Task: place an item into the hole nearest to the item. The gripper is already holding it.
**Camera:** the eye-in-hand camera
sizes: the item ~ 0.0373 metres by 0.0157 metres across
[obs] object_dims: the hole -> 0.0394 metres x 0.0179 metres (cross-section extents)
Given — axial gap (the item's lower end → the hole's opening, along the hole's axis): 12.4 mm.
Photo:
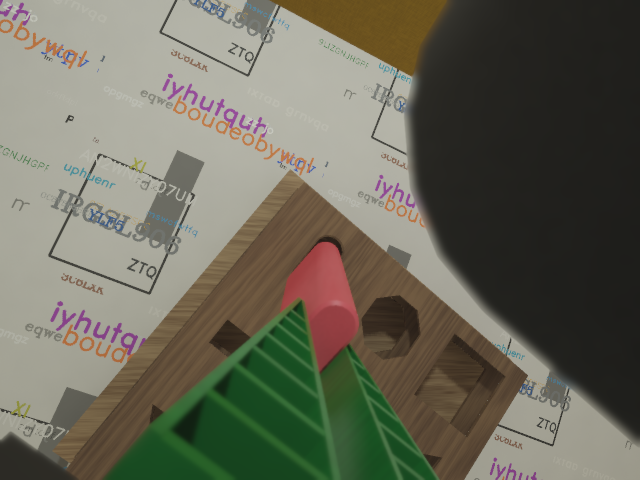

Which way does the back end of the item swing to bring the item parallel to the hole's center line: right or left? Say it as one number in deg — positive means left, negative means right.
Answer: -13
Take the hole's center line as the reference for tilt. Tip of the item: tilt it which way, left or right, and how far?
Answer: 13° to the left
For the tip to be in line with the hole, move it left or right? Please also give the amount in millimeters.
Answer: right, 6 mm
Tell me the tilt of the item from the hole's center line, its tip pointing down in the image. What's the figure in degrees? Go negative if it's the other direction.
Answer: -14
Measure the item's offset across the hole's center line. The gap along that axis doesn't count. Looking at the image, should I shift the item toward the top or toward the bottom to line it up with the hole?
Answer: Shift it toward the top of the image.
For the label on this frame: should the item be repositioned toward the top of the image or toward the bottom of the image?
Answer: Top
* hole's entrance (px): [317, 265]
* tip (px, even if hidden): [312, 269]
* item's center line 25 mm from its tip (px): [312, 281]
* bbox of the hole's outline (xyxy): [291, 236, 342, 295]
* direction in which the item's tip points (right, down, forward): [0.00, -0.17, 0.99]
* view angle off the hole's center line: 14 deg
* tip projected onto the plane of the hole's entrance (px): [307, 269]
